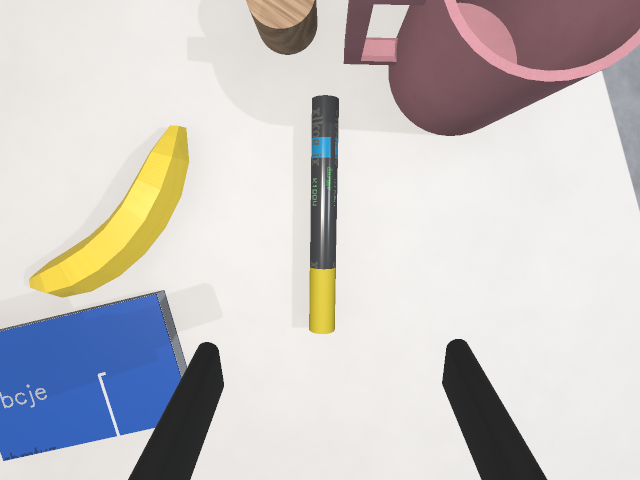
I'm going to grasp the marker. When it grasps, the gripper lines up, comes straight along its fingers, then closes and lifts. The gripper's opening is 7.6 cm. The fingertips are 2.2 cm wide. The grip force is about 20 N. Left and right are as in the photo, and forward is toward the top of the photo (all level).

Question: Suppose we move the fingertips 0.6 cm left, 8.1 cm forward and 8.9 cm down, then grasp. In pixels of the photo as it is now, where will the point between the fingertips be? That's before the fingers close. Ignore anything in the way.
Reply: (321, 157)

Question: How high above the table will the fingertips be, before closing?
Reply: 1.8 cm

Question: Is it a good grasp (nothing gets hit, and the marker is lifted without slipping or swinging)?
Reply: No

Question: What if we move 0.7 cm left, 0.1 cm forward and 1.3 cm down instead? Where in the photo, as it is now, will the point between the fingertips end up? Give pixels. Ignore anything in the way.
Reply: (313, 344)

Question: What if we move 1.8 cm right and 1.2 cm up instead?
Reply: (389, 381)

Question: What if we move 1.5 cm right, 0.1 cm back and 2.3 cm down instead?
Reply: (367, 340)

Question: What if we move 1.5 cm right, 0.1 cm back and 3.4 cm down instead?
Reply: (364, 331)

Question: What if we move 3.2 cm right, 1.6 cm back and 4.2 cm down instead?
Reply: (400, 356)

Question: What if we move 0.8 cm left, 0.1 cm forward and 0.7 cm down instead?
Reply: (308, 351)

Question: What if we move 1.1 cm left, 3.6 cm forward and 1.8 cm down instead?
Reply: (302, 252)
